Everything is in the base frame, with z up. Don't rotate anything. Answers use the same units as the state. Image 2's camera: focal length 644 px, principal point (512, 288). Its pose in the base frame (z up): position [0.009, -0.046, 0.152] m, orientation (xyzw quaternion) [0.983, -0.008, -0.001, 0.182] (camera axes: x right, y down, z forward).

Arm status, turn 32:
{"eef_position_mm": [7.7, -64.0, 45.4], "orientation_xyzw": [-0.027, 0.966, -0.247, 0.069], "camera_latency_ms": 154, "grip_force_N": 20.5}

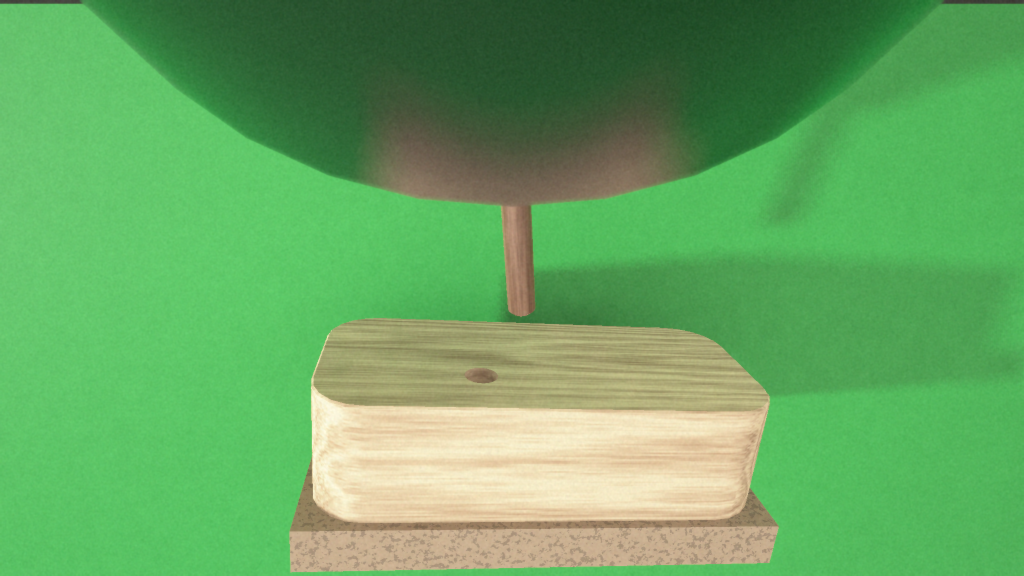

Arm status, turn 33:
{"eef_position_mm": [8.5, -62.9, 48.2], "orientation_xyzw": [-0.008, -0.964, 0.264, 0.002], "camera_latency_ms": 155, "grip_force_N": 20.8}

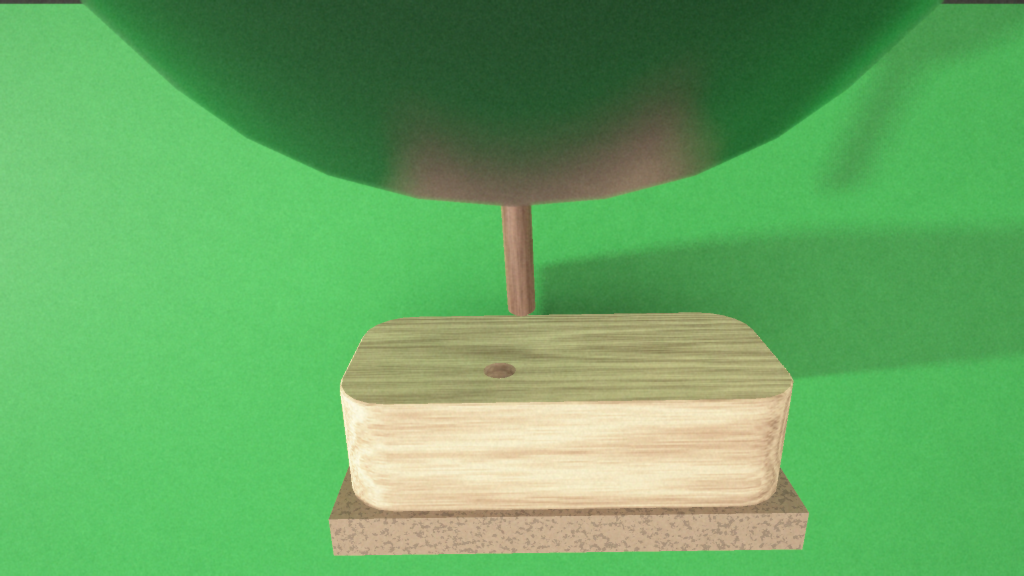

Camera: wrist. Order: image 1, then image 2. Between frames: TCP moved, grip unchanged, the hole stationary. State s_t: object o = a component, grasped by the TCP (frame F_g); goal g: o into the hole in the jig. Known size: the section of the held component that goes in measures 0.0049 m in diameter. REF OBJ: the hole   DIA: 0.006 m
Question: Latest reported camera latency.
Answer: 155 ms

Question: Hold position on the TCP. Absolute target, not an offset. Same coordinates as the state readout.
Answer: [8.5, -62.9, 48.2]

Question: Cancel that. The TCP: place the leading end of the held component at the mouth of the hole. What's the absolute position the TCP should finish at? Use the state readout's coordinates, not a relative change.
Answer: [4.2, -74.7, 48.9]

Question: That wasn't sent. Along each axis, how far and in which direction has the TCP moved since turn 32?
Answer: [0.8, 1.1, 2.8]

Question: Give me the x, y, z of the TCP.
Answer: [8.5, -62.9, 48.2]
